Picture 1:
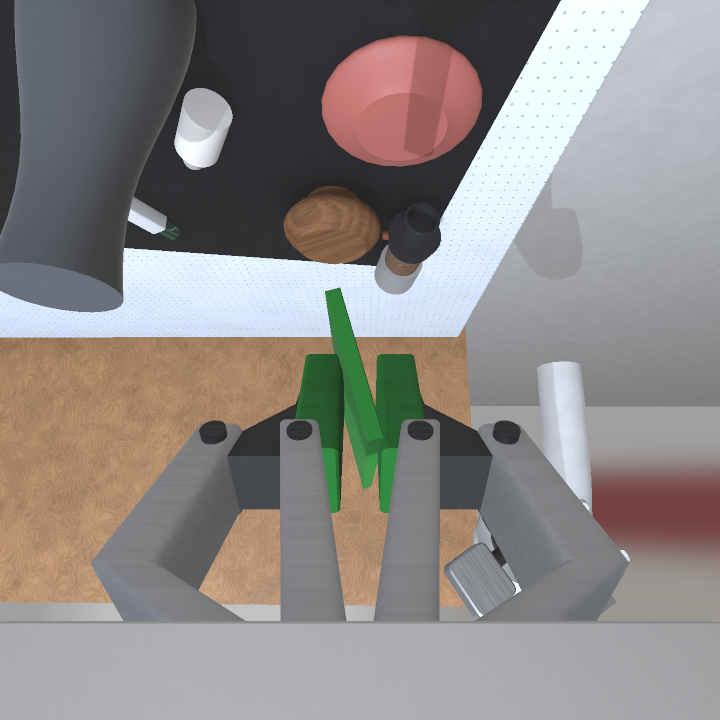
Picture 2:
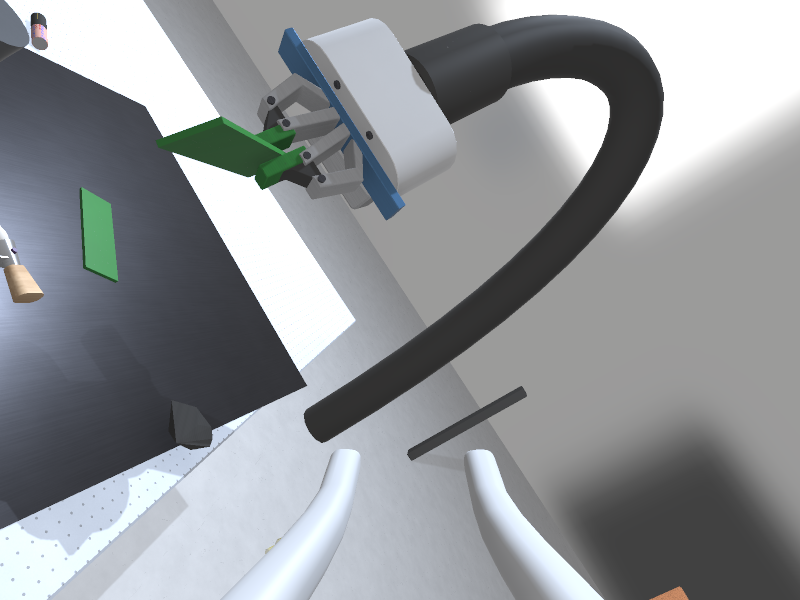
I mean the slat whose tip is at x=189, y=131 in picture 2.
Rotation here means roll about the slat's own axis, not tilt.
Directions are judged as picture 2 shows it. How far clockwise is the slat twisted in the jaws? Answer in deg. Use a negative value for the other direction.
15

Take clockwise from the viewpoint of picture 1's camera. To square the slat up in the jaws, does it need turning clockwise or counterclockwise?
Clockwise

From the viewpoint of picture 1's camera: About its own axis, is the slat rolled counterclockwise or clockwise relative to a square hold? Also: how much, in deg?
15 deg counterclockwise
